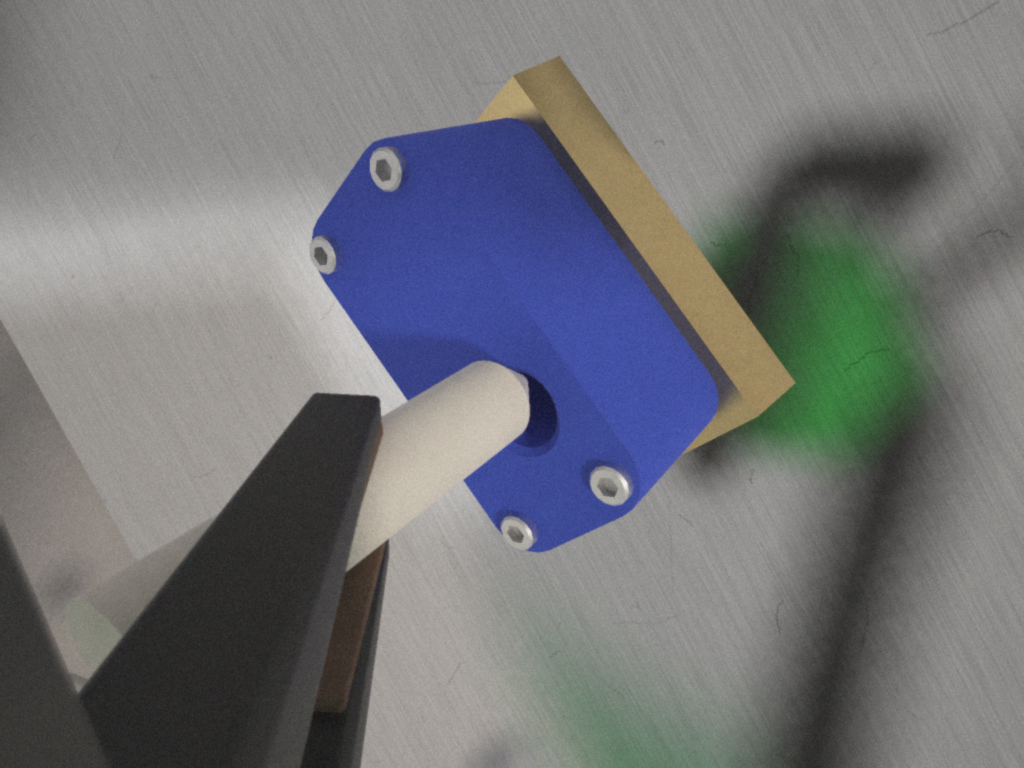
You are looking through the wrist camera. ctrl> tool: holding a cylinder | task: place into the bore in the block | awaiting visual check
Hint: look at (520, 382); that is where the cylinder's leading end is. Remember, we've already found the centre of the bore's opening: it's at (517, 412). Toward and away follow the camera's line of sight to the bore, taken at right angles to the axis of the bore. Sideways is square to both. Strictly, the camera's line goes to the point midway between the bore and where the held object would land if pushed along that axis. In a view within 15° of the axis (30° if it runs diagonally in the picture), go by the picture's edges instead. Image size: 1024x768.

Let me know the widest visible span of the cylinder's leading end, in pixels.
18

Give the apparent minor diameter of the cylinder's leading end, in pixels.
14

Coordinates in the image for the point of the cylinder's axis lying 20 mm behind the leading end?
(441, 436)

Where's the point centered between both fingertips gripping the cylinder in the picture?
(354, 475)

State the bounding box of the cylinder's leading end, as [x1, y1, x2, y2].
[512, 374, 527, 390]

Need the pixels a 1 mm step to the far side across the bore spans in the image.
4.6

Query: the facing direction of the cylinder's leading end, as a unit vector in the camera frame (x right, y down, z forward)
[0.54, -0.37, 0.76]

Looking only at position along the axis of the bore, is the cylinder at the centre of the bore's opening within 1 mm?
yes

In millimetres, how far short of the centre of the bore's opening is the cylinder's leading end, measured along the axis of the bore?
0.2 mm

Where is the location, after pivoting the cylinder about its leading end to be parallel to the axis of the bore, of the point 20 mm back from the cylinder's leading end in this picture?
(437, 436)

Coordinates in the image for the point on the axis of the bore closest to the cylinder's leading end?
(516, 413)

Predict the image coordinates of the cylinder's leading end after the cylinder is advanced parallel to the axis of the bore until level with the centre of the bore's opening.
(521, 381)

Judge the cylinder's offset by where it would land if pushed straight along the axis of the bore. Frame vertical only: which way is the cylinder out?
Toward the top

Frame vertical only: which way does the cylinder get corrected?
Toward the bottom

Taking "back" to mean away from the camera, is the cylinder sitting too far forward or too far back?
too far forward

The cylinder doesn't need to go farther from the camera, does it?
Yes, it does.

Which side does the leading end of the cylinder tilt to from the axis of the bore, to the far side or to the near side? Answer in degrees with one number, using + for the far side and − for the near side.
+2

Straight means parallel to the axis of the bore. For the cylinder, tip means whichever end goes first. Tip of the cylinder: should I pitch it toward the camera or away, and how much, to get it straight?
Toward, 2°

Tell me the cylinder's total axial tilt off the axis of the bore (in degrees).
2
